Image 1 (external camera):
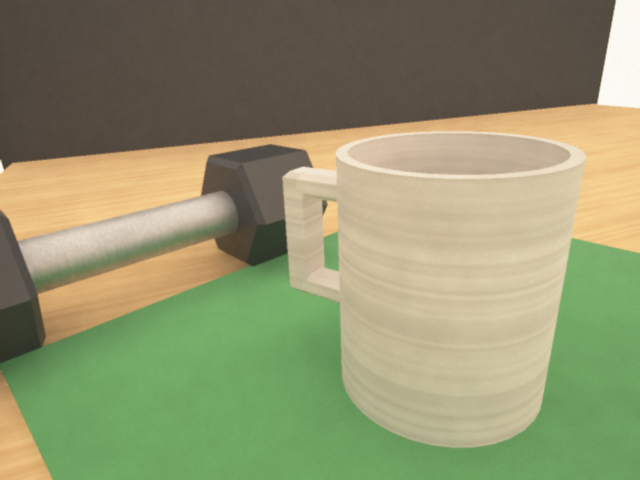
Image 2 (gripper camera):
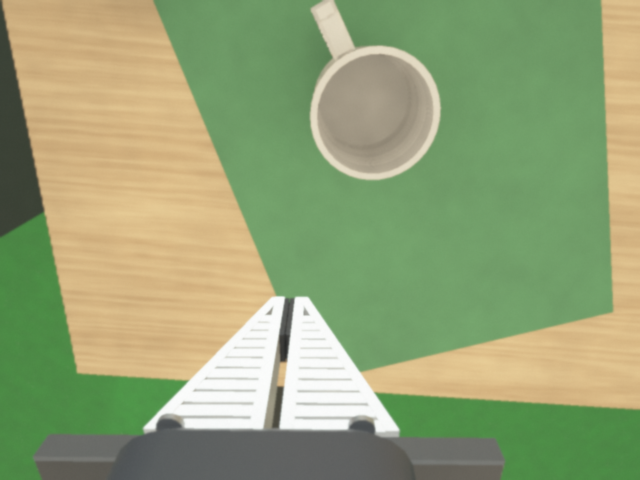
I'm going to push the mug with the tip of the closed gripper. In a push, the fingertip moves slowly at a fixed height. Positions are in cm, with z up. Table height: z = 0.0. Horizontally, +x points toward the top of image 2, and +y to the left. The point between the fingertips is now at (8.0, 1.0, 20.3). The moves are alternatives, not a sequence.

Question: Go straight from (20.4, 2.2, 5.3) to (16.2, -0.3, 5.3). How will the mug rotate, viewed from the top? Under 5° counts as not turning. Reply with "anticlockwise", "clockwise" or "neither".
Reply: neither

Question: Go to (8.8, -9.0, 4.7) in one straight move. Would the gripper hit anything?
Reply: No
